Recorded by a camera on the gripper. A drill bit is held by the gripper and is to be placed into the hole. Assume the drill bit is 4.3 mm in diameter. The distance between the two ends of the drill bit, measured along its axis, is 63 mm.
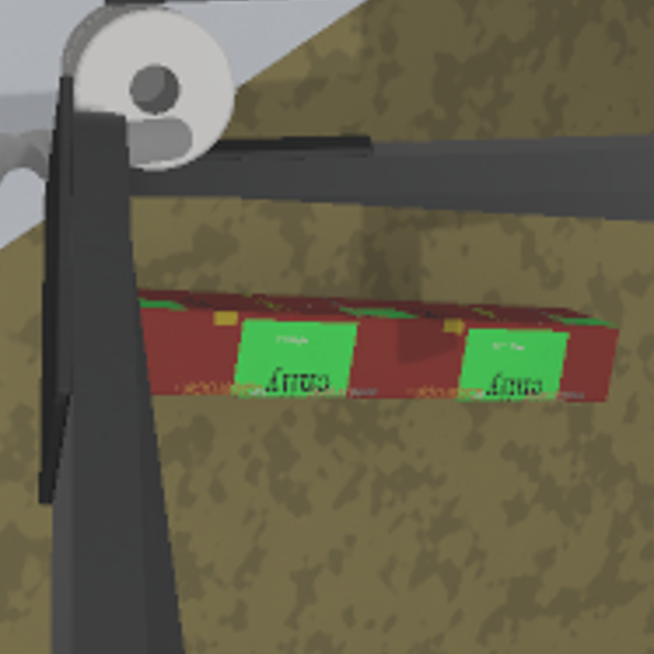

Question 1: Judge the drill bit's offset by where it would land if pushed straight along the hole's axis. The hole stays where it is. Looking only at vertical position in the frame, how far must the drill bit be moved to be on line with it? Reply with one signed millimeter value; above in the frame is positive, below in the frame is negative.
+3 mm

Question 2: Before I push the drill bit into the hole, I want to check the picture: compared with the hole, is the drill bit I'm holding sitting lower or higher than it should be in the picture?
lower

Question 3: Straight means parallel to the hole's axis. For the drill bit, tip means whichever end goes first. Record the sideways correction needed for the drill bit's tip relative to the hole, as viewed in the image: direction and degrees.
Left, 23°

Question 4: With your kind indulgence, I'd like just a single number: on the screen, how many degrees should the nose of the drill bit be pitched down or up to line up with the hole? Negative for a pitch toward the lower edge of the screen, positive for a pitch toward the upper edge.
+4°

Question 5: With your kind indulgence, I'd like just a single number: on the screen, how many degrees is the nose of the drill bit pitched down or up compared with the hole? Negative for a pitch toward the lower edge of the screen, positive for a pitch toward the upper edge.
-4°
